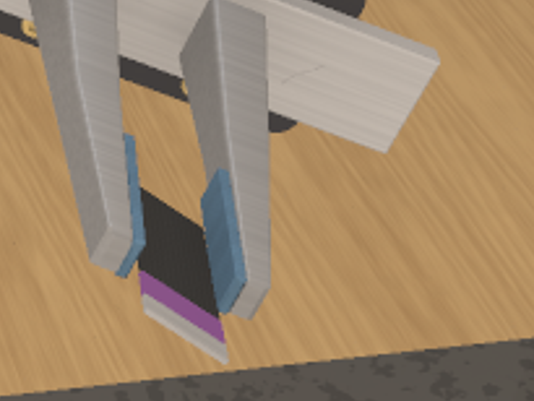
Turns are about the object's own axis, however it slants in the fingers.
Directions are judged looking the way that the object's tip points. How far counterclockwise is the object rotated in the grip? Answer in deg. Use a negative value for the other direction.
15
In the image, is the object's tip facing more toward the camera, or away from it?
toward
